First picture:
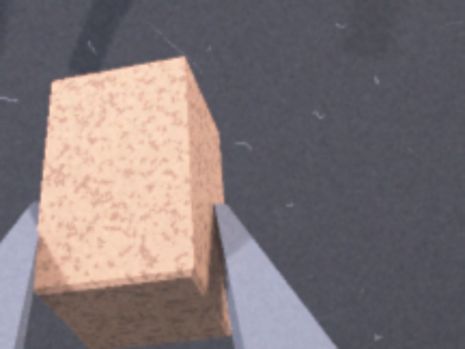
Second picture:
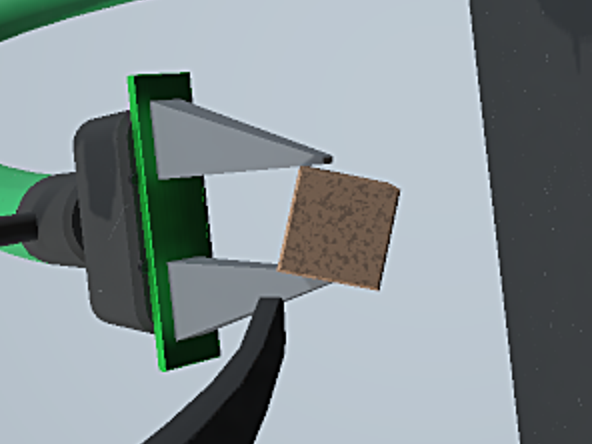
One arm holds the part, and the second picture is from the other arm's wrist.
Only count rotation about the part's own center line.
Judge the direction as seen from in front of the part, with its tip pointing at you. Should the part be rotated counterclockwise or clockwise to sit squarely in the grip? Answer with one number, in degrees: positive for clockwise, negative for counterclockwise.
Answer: -19
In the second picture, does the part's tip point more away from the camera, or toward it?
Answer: toward
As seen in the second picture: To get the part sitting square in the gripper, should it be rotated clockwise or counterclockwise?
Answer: counterclockwise
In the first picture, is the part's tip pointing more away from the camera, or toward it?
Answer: away
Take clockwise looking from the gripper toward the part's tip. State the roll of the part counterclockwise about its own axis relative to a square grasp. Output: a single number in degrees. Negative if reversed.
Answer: +19
